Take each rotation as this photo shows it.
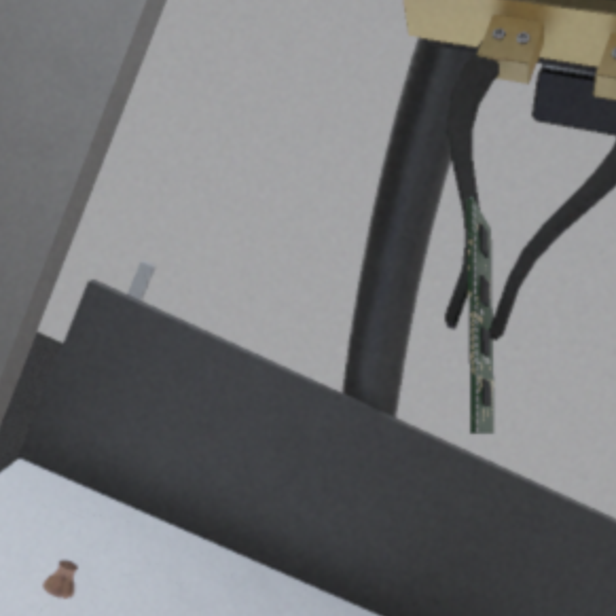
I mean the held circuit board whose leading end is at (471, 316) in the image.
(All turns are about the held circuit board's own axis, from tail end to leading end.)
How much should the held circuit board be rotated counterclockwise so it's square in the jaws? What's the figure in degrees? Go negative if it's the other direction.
-17
